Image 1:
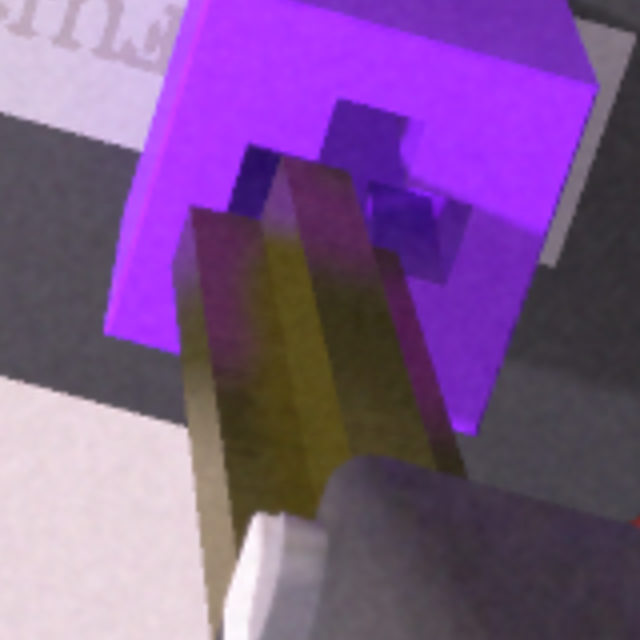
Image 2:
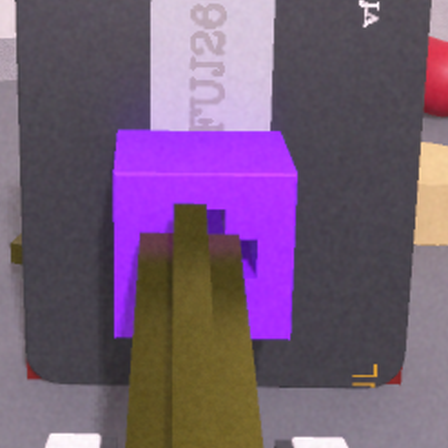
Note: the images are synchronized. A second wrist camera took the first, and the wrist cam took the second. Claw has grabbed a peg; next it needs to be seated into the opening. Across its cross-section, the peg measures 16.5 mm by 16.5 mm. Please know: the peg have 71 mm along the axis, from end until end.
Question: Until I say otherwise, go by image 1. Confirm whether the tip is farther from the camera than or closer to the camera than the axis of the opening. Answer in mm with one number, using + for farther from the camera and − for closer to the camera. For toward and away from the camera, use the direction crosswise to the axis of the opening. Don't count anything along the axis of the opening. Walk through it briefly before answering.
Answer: Image 1: tip at (284, 258), opening at (347, 214)
Image 2: tip at (189, 247), opening at (203, 258)
Let g be the gap along the axis, d the offset away from image 1's camera, and s the offset to the right in image 1
s ≈ -5.0 mm
In image 1 it looks 3.0 mm out along the axis: 0.41 g + 0.91 d + 0.03 s = 3.0
In image 2 it looks -2.2 mm across the axis (right is positive): -0.98 d + 0.19 s = -2.2
Solving: g = 4.9 mm, d = 1.3 mm
=> 1.3
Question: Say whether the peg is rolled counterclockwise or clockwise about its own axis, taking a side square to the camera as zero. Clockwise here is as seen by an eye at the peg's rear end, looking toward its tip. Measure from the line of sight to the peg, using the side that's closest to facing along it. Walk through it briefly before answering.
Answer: Across its tip, its midline runs from (180, 234) to (387, 281)
Square to the camera, that would run from (178, 280) to (390, 235)
So it's rolled about 27° clockwise
=> clockwise
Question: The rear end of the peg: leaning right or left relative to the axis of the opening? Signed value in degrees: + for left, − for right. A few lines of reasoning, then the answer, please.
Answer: Tip at (284, 258)
20 mm back along its center line: (314, 403)
If it were straight, that would be at (284, 389)
The difference has a component of 29.4 px right
At about 14.86 px/mm, that's 29.4 / 14.86 = 2.0 mm
Its rear end leans asin(2.0 / 20) = 6° that way, so its tip points left
=> -6
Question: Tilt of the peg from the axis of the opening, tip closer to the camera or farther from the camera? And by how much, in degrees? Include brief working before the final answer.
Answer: Tip at (284, 258)
20 mm back along its center line: (314, 403)
If it were straight, that would be at (284, 389)
The difference has a component of 16.3 px farther from the camera
At about 13.45 px/mm, that's 16.3 / 13.45 = 1.2 mm
Its rear end leans asin(1.2 / 20) = 3° that way, so its tip points closer to the camera
=> closer, 3 deg
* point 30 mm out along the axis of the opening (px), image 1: (361, 409)
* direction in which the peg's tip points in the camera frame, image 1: [-0.07, -0.30, 0.95]
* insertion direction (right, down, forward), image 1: [0.03, -0.24, 0.97]
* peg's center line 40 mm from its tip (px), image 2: (192, 411)
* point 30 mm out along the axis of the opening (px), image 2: (215, 350)
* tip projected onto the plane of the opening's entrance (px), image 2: (188, 235)
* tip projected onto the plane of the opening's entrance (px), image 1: (284, 231)
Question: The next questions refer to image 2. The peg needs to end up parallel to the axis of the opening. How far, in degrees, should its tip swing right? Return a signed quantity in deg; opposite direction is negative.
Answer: -2
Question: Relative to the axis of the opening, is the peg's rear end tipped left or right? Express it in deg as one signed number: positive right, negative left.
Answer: -2
